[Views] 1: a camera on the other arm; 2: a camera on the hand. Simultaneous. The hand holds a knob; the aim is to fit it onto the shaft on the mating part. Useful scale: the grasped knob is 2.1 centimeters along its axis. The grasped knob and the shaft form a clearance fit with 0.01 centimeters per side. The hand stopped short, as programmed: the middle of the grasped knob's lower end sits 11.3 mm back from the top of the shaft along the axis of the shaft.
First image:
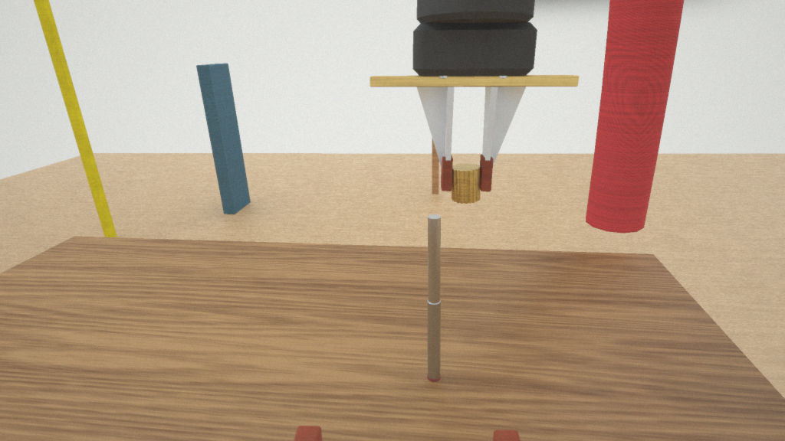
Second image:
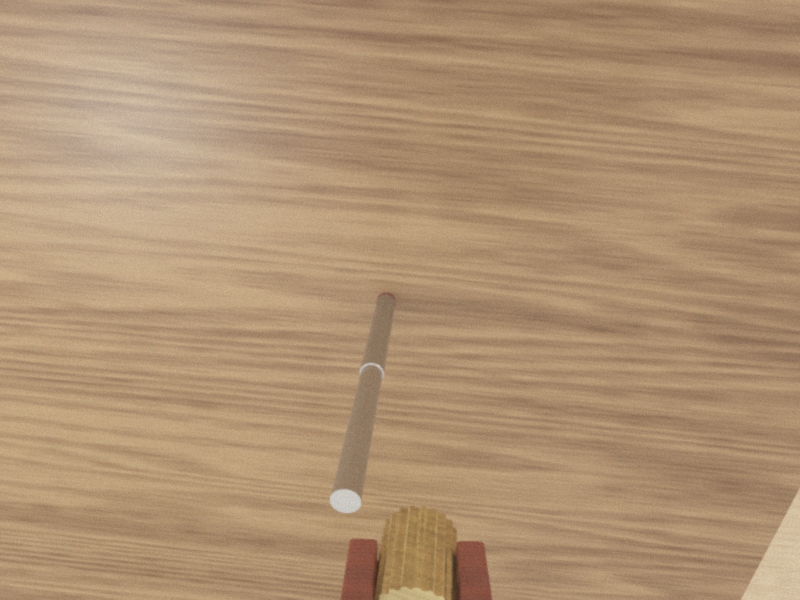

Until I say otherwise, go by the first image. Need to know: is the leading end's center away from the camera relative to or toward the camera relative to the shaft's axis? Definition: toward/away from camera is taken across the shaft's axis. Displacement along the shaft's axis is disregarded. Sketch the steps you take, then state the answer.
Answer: The first image: leading end at [465, 198], shaft at [434, 216]
The second image: leading end at [420, 532], shaft at [345, 501]
Let g be the gap along the axis, d the offset away from the first image's camera, and s the offset to the right in the first image
s ≈ 20.3 mm
In the first image it looks 11.6 mm out along the axis: 0.93 g + 0.36 d - 0.01 s = 11.6
In the second image it looks 3.8 mm out along the axis: 0.72 g - 0.68 d - 0.09 s = 3.8
Solving: g = 11.3 mm, d = 3.7 mm
=> away
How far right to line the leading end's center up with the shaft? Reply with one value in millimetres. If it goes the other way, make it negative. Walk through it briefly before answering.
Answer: Leading end at [465, 198], shaft at [434, 216]
Gap along the axis ≈ 11.3 mm
Pushed straight on, it lands at [465, 215]
Its miss has a component of 31.1 px right
Scale that way ≈ 1.53 px/mm
Offset = 31.1 / 1.53 = 20.3 mm
=> -20.3
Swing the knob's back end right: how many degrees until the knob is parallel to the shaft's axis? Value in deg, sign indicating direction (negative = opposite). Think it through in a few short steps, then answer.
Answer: Leading end at [465, 198]
20 mm back along its center line: [465, 169]
If it were straight, that would be at [466, 169]
The difference has a component of 1.2 px left
At about 1.6 px/mm, that's 1.2 / 1.6 = 0.7 mm
Its back end leans asin(0.7 / 20) = 2° that way, so its leading end points right
=> +2
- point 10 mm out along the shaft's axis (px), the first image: [434, 202]
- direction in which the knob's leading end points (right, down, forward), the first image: [0.07, 0.93, 0.37]
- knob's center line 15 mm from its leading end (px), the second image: [415, 588]
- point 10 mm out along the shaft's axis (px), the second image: [339, 531]
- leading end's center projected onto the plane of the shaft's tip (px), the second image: [421, 498]
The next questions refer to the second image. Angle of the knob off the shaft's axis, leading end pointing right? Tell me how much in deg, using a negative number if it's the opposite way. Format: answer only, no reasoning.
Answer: +2
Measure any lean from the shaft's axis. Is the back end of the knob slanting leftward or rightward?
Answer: It slants leftward.
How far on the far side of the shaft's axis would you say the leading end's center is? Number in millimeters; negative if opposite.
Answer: -4.4
